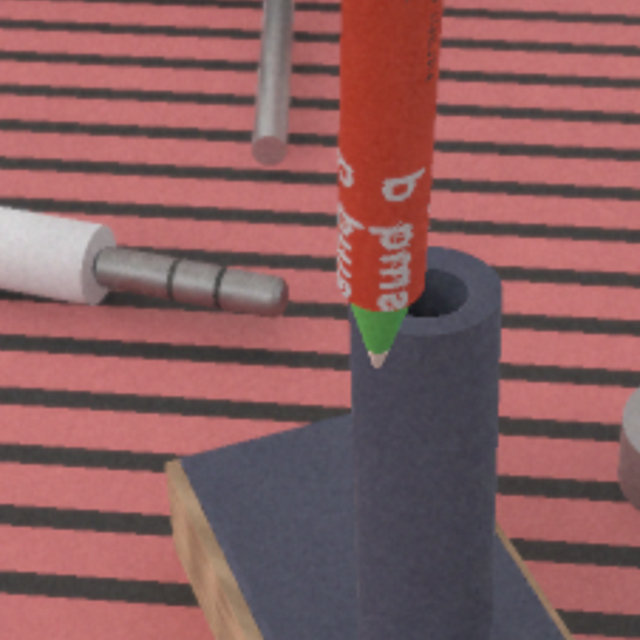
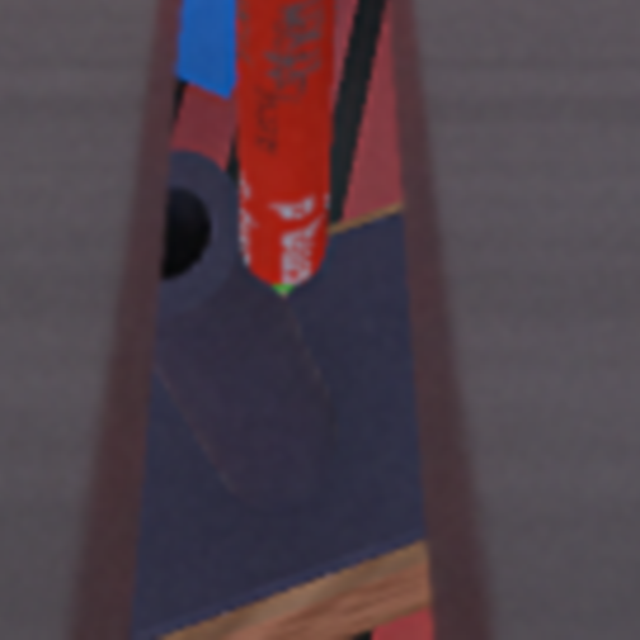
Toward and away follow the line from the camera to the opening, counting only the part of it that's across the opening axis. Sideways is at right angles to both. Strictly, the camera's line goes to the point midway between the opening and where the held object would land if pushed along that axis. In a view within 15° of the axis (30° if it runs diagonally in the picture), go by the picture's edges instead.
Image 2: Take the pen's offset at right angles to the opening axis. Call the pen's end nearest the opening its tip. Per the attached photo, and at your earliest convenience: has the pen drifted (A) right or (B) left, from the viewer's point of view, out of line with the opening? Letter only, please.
A
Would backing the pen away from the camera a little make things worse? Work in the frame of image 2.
No
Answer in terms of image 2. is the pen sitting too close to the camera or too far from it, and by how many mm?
too close to the camera, 10 mm
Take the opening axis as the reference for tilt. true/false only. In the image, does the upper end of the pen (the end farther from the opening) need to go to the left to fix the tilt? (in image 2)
true
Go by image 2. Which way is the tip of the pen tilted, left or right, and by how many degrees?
Left, 10 degrees
